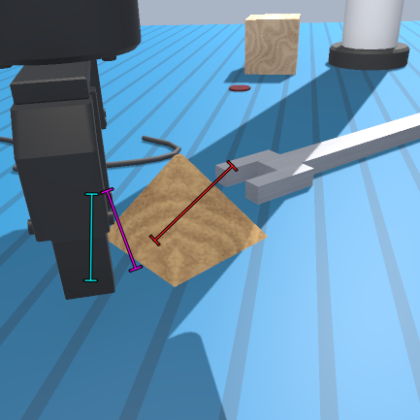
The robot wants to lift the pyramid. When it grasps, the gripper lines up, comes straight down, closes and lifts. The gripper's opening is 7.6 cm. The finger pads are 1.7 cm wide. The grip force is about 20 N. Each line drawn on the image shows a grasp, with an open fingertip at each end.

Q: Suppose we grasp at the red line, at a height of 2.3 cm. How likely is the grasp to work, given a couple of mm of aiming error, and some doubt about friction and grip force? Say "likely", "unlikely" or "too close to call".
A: unlikely
